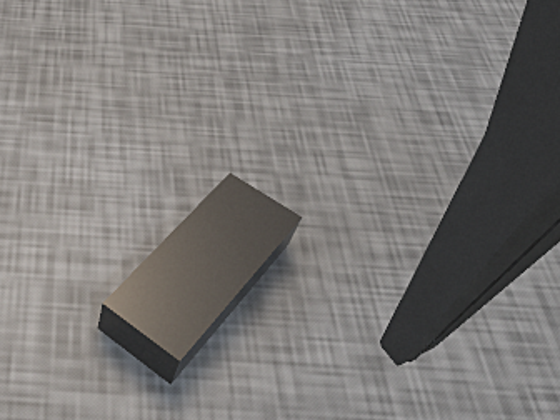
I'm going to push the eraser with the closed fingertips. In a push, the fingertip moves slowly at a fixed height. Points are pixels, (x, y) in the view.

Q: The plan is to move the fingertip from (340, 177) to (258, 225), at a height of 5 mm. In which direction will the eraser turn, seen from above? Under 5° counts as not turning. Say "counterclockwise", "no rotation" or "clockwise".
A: no rotation
